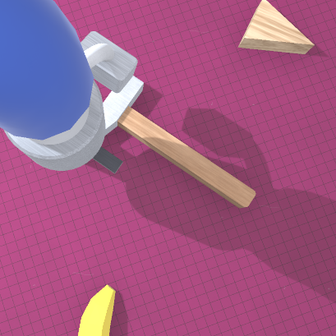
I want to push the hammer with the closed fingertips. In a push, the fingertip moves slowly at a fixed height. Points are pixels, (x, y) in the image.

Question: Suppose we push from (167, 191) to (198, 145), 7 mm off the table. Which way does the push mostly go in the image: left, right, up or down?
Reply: up

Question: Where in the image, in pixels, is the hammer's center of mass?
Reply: (123, 112)

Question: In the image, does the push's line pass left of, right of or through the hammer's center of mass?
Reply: Right of it

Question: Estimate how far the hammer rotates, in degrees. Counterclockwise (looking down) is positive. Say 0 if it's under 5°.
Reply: 24
